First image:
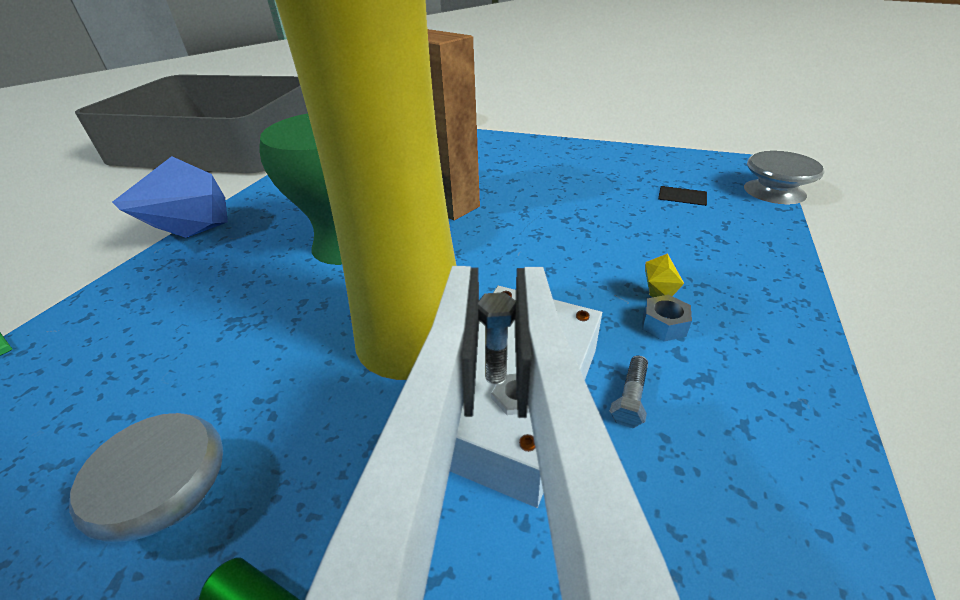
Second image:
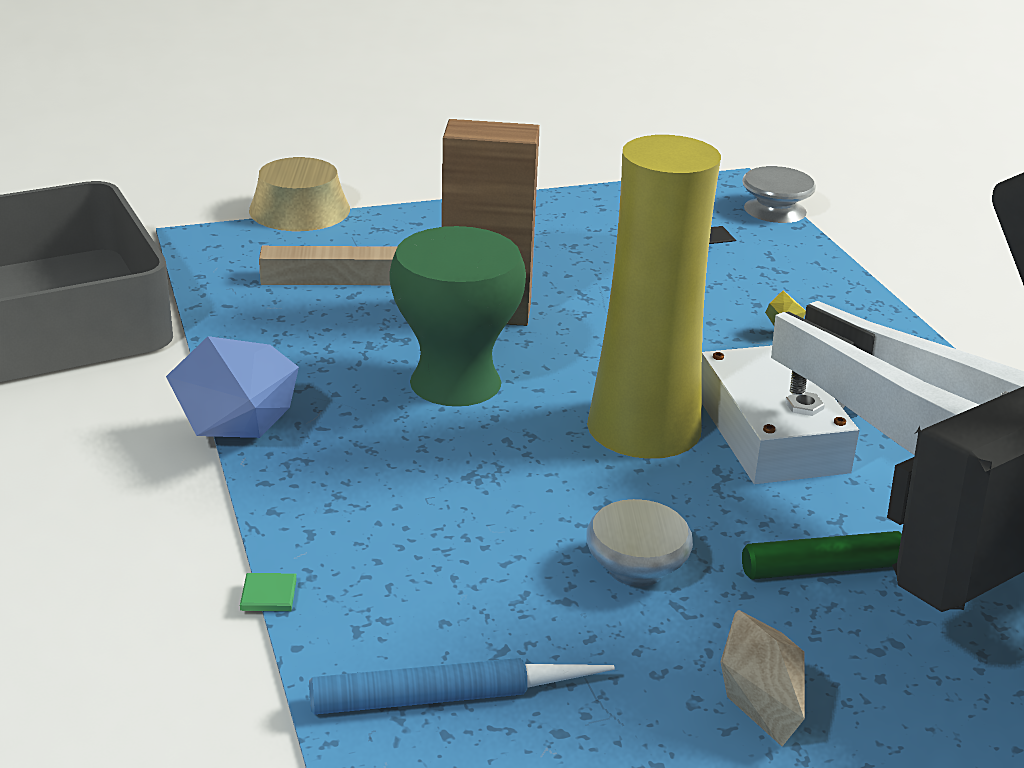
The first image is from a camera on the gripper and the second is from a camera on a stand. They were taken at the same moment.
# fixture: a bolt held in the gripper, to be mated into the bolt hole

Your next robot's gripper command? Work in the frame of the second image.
Tilt the bolt's rear end 2 deg right and 4 deg towards the camera, pivoting on its lower end. Shift the bolt 3 mm right and 5 mm away from the camera. Then guide it straight in.
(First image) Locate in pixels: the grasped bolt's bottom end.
(495, 377)
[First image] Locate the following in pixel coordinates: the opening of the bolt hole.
(516, 389)
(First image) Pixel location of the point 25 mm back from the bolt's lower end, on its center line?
(496, 303)
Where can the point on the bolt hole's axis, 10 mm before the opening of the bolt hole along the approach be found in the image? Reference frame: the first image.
(517, 365)
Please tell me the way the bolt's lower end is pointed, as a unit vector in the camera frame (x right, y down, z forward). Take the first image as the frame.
[0.01, 0.81, 0.58]
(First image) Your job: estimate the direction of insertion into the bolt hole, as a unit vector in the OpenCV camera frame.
[0.04, 0.77, 0.64]
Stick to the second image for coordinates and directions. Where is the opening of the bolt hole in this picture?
(805, 399)
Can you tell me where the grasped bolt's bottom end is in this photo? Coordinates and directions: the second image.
(797, 391)
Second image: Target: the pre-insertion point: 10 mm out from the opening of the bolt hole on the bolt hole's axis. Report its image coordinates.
(809, 377)
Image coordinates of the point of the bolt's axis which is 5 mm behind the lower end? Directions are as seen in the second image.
(798, 379)
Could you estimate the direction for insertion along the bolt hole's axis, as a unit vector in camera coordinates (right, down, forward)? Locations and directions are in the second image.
[-0.04, 0.85, 0.52]
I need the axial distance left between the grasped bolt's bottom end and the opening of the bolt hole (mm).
6 mm
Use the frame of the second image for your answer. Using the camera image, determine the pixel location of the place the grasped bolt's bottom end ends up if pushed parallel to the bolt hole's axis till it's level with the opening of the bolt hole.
(795, 405)
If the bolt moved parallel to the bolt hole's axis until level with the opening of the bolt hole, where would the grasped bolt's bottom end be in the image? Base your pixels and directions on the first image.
(496, 391)
